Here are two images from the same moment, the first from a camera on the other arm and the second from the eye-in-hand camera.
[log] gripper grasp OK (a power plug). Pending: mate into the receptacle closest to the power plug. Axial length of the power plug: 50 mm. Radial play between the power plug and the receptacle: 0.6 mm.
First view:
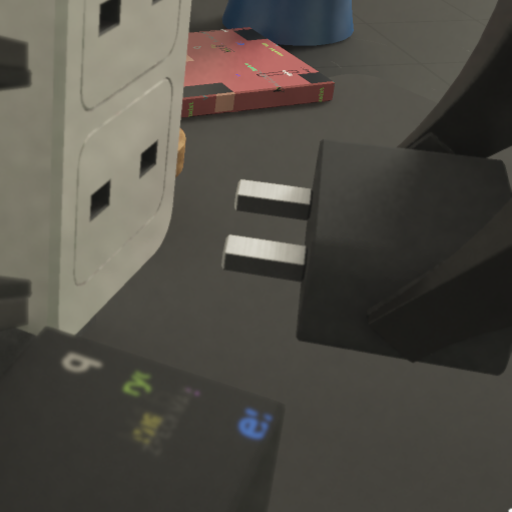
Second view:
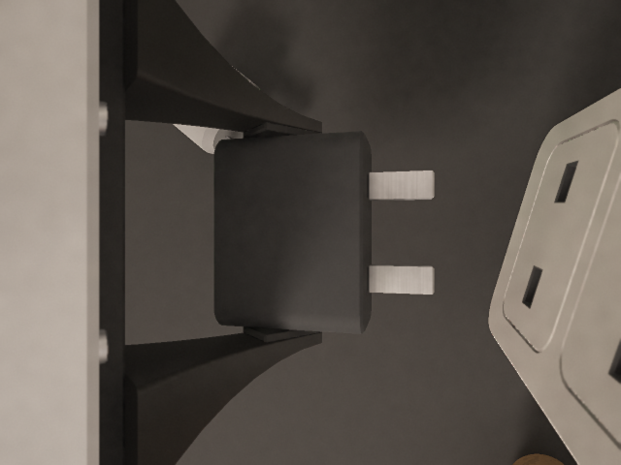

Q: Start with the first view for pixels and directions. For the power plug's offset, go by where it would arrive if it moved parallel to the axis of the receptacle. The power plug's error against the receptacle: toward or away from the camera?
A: Away
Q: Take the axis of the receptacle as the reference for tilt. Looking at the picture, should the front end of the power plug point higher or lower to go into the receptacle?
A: higher
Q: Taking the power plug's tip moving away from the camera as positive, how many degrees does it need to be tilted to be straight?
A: 13°
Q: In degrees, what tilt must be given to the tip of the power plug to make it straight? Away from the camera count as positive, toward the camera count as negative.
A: +13°
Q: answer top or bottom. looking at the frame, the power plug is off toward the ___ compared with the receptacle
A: bottom
